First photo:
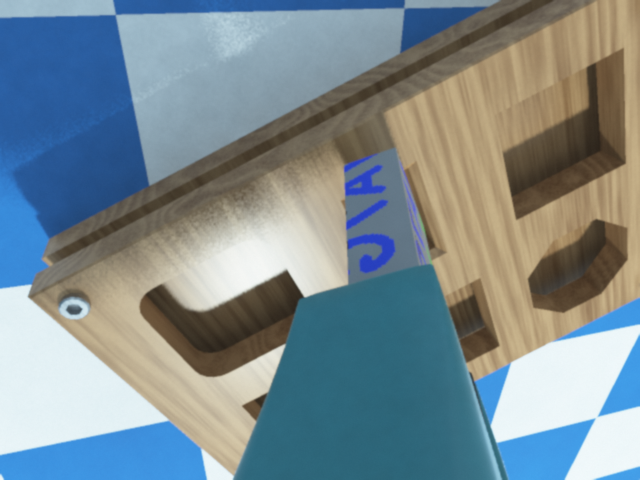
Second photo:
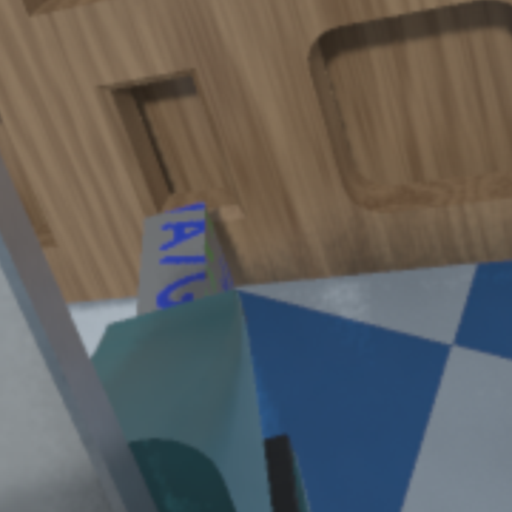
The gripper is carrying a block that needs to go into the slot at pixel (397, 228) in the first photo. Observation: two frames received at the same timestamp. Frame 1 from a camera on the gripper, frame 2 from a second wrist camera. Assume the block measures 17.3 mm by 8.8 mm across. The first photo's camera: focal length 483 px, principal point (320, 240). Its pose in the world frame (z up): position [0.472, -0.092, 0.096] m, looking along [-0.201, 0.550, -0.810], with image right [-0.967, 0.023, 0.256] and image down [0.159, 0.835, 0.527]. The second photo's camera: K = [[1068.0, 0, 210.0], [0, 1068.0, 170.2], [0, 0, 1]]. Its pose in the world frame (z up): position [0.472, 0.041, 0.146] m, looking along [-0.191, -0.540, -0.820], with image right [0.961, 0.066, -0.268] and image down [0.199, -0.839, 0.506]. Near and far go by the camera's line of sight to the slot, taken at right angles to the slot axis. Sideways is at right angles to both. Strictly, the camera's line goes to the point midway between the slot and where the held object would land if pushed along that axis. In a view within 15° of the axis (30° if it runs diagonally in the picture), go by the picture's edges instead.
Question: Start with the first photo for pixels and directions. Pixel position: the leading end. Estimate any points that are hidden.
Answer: (385, 194)
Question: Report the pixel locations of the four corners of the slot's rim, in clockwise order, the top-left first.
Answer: (350, 203), (411, 171), (439, 250), (385, 278)
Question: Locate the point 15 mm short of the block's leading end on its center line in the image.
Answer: (393, 252)
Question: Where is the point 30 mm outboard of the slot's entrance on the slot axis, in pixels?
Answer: (474, 329)
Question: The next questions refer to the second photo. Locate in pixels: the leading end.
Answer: (193, 258)
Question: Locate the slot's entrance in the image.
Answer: (171, 153)
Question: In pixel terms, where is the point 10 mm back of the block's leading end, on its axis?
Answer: (193, 295)
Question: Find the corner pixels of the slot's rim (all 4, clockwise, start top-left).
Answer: (106, 94), (188, 79), (234, 210), (155, 220)
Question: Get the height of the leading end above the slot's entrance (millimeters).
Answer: 7.0 mm
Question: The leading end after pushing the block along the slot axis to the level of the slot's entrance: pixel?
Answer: (206, 231)
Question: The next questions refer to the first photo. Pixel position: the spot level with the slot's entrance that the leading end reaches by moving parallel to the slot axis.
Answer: (371, 177)
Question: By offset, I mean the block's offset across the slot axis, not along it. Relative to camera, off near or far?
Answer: Near
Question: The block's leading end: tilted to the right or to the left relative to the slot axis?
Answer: Right
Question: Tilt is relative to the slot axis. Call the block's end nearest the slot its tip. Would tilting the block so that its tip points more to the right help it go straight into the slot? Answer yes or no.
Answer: no
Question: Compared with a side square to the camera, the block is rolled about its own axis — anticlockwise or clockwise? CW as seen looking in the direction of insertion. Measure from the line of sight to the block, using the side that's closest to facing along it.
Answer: Anticlockwise
